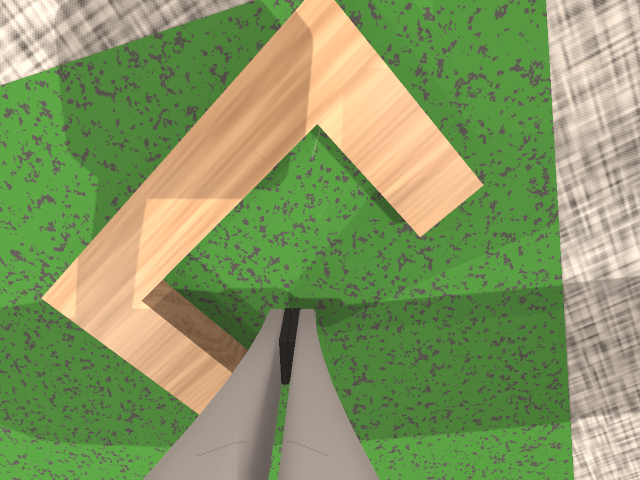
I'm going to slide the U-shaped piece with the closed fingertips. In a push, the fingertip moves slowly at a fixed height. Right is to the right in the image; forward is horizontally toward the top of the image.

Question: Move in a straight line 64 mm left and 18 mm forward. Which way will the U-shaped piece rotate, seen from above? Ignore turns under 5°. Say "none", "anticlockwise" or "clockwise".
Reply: clockwise

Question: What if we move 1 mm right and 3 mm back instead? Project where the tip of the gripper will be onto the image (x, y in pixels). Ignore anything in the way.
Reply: (297, 335)

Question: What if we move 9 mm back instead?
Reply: (293, 351)

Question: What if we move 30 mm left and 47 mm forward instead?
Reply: (182, 183)

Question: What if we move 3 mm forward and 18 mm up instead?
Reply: (287, 357)

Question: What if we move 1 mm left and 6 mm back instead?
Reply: (290, 343)

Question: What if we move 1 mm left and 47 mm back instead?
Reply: (294, 437)
